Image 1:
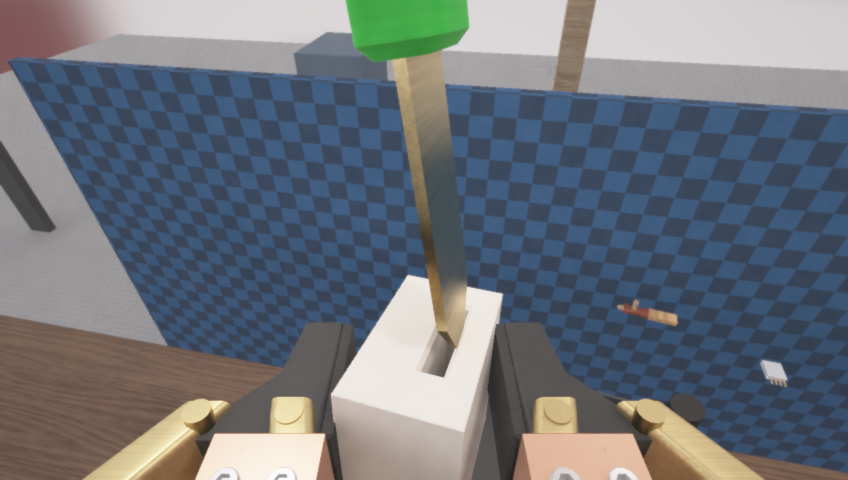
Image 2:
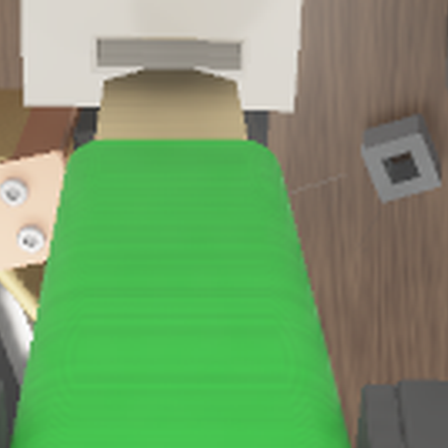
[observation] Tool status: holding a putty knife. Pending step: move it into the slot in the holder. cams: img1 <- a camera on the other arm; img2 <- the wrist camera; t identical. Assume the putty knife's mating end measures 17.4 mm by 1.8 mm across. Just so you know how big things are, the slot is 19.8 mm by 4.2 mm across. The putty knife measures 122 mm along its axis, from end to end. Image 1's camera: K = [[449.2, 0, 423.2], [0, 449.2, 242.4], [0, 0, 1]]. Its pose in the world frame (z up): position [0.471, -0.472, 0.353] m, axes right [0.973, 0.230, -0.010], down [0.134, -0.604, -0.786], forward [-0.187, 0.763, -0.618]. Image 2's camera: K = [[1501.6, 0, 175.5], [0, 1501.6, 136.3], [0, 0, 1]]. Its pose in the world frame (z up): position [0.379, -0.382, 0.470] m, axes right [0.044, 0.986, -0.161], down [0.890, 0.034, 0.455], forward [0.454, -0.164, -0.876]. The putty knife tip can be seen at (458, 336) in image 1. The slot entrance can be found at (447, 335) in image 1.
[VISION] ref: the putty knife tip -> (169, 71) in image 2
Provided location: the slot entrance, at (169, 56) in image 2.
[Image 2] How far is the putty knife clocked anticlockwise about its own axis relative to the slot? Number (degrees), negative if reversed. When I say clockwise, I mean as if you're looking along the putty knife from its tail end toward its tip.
1
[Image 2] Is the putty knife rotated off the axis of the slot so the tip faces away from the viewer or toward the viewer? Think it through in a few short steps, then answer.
Tip at (169, 71)
50 mm back along its center line: (172, 189)
If it were straight, that would be at (171, 267)
The difference has a component of 73.8 px toward the viewer
At about 8.19 px/mm, that's 73.8 / 8.19 = 9.0 mm
Its tail end leans asin(9.0 / 50) = 10° that way, so its tip points away from the viewer
Final answer: away
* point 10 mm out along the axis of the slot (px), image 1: (450, 292)
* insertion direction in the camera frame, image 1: [-0.03, 0.88, 0.48]
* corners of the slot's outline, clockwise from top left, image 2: (97, 40), (243, 44), (241, 72), (96, 68)
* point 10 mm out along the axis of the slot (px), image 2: (170, 87)
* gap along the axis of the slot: 0.2 mm
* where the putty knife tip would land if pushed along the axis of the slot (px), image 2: (169, 71)
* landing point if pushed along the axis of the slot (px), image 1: (458, 337)
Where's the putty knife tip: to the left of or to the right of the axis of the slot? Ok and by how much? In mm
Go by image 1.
right, 2.1 mm
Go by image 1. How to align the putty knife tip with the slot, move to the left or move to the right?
left
